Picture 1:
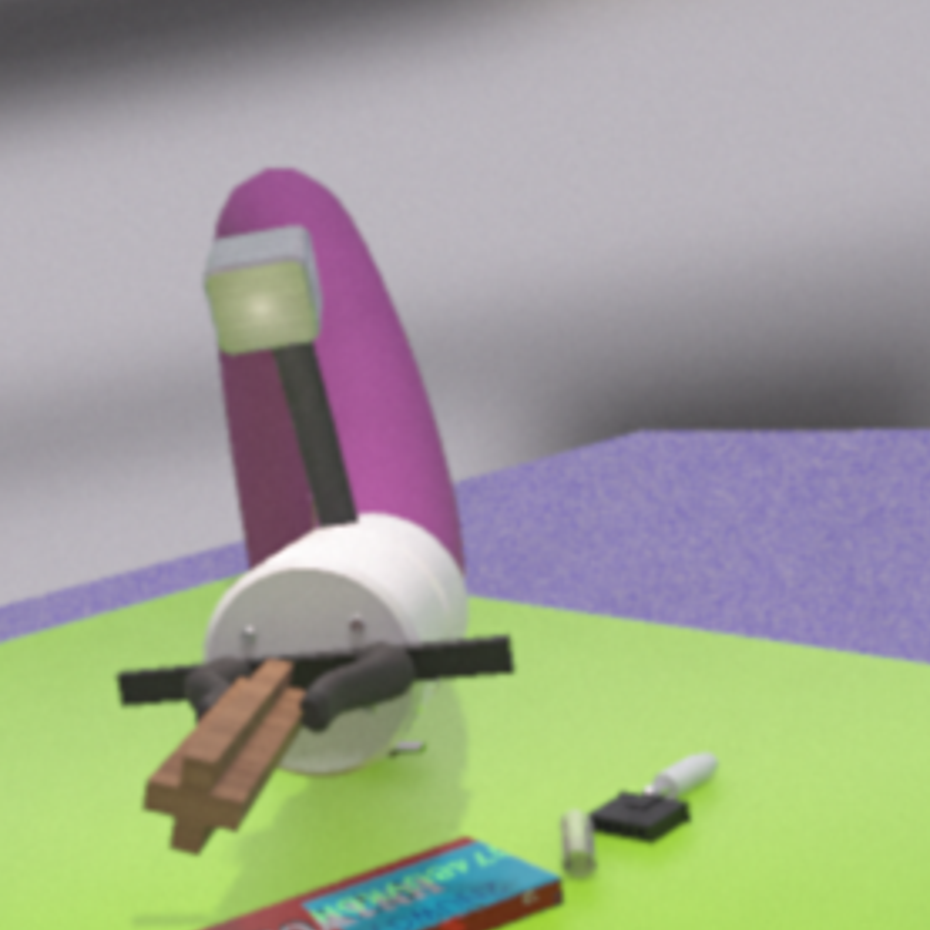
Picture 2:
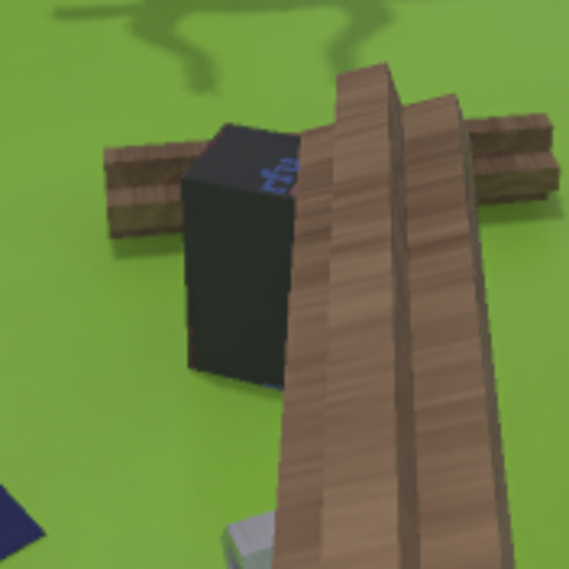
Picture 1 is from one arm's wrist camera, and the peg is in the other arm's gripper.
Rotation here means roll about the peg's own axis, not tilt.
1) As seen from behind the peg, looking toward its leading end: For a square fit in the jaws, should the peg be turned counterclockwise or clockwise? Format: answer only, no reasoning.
Clockwise
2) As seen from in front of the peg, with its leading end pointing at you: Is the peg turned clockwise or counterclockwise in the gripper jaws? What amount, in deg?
18.3° clockwise
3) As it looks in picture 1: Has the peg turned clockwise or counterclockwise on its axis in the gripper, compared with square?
Clockwise
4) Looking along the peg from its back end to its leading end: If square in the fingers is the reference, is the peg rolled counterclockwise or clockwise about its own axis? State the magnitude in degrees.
18.3° counterclockwise
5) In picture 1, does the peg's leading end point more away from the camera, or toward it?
Toward
